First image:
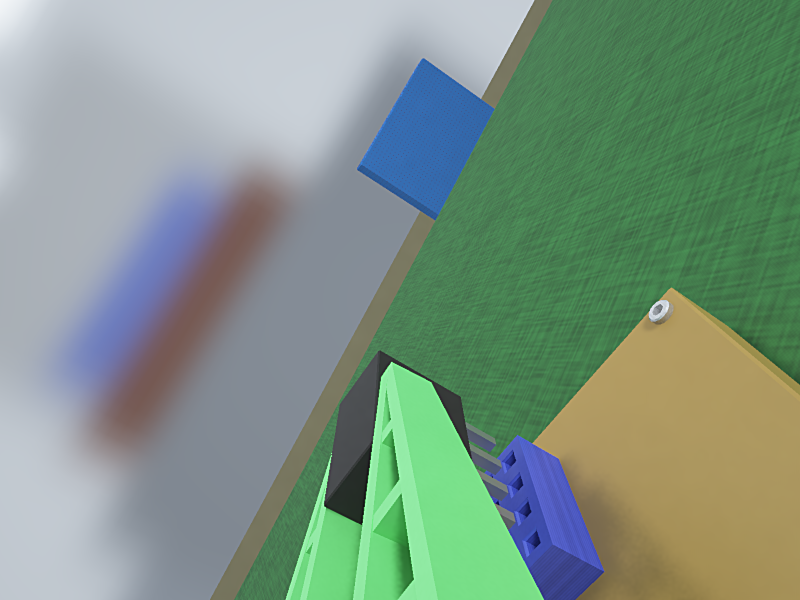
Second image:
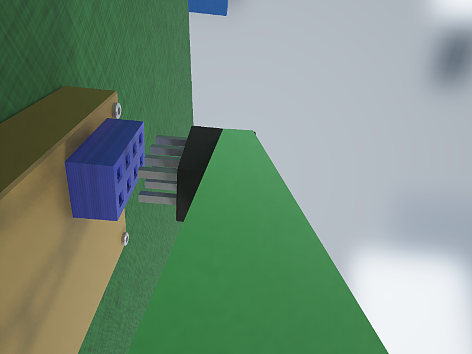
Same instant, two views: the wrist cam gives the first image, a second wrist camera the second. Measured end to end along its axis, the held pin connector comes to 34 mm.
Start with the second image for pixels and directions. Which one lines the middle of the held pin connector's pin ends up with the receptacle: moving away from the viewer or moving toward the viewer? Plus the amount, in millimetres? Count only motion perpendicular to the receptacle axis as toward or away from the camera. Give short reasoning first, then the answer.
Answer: The second image: leading end at (148, 165), receptacle at (131, 166)
The first image: leading end at (489, 492), receptacle at (507, 510)
Let g be the gap along the axis, d the offset away from the second image's camera, and s the offset downward in the second image
s ≈ -0.8 mm
In the second image it looks 5.0 mm out along the axis: 0.97 g + 0.24 d = 5.0
In the first image it looks -1.5 mm across the axis (down is positive): -0.87 d - 0.5 s = -1.5
Solving: g = 4.6 mm, d = 2.2 mm
=> 2.2 mm toward
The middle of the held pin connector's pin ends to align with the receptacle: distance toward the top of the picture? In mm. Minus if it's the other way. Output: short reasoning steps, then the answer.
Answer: Leading end at (148, 165), receptacle at (131, 166)
Gap along the axis ≈ 4.6 mm
Pushed straight in, it lands at (133, 164)
Its miss has a component of 2.4 px toward the top of the picture
Scale that way ≈ 3.21 px/mm
Offset = 2.4 / 3.21 = 0.7 mm
=> -0.7
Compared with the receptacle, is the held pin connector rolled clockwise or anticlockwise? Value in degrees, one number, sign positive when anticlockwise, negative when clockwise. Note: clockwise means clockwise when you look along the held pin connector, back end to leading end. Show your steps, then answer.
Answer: Across its leading end, its midline runs from (148, 150) to (148, 179)
Matched to the receptacle, that would run from (148, 150) to (148, 179)
So it's rolled about 0°
=> 0
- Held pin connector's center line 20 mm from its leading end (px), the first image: (411, 450)
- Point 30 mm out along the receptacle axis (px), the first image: (387, 446)
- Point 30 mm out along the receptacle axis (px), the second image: (228, 175)
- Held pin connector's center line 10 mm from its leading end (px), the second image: (180, 168)
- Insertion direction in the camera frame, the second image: [-0.99, -0.09, -0.05]
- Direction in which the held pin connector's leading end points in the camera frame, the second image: [-0.99, -0.09, -0.05]
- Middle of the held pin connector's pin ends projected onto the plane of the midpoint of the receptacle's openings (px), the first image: (506, 502)
